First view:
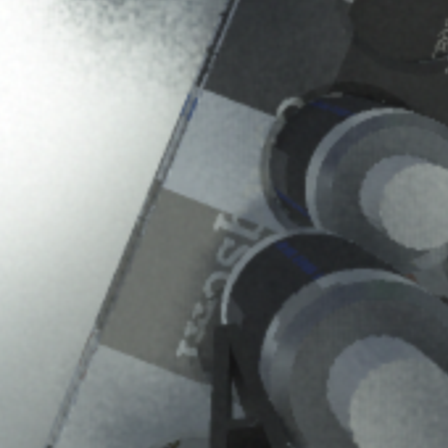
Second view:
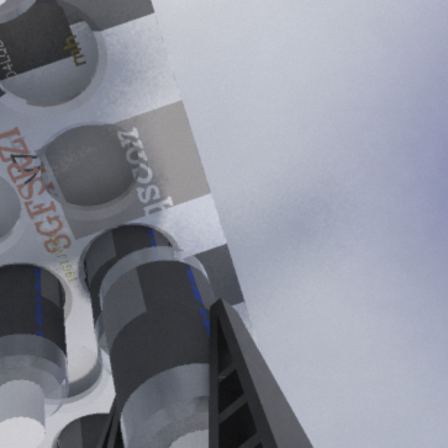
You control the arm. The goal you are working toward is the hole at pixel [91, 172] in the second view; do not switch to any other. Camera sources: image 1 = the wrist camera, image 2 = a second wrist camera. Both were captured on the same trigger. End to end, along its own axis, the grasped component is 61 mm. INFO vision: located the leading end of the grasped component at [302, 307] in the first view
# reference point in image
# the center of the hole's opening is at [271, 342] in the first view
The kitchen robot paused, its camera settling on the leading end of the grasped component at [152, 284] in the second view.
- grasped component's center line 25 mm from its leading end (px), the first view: [337, 343]
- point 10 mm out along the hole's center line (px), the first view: [281, 356]
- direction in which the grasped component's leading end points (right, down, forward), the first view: [0.05, -0.09, 0.99]
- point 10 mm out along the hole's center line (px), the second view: [94, 191]
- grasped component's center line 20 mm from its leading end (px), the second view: [168, 343]
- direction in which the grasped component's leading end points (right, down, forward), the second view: [-0.20, -0.50, 0.84]
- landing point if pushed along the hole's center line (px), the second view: [132, 201]
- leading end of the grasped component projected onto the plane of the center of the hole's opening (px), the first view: [261, 262]
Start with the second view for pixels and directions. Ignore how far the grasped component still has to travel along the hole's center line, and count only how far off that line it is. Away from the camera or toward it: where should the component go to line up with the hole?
Toward it
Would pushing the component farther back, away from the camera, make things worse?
Yes
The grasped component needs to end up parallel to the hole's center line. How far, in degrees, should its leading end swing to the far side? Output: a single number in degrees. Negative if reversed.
1
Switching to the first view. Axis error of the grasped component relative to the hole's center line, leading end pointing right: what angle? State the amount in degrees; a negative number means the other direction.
0
